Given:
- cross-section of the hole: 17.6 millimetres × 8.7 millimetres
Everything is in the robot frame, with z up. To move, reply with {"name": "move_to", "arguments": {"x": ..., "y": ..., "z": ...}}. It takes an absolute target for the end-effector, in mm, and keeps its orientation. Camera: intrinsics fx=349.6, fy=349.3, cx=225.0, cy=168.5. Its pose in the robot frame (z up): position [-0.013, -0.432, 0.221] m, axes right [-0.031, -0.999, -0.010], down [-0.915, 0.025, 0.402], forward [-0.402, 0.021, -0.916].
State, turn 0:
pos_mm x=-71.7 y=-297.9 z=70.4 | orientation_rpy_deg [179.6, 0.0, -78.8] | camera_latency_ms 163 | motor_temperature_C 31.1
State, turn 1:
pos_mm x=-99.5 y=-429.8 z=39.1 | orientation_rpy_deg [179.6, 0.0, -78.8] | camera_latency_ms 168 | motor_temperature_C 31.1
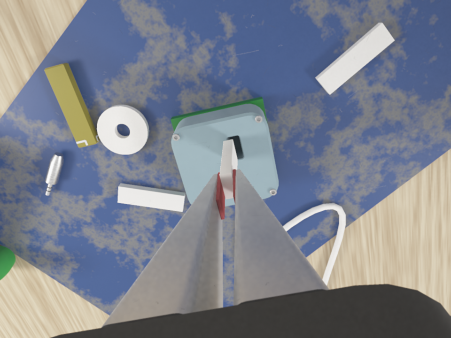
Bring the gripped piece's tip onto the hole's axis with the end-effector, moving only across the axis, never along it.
{"name": "move_to", "arguments": {"x": -98.8, "y": -433.3, "z": 39.1}}
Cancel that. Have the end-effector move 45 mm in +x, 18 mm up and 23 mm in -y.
{"name": "move_to", "arguments": {"x": -54.5, "y": -452.8, "z": 57.1}}
